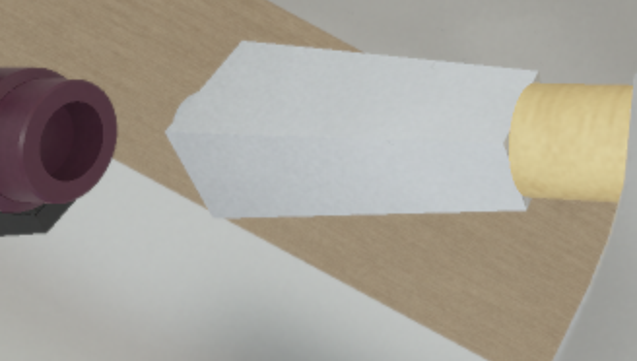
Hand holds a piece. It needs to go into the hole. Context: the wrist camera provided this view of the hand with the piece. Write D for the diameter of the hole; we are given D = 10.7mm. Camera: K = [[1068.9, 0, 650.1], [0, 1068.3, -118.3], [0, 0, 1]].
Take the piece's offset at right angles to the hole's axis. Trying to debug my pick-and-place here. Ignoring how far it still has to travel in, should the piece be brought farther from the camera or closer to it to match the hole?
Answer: Closer

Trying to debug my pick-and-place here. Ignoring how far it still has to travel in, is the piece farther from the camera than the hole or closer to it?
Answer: Farther

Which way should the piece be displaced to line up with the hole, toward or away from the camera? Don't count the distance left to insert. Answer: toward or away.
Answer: toward

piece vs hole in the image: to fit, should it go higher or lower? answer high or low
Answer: low

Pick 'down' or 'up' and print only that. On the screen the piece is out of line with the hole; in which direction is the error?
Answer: up

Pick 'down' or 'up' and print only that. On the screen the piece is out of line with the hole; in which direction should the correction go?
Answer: down
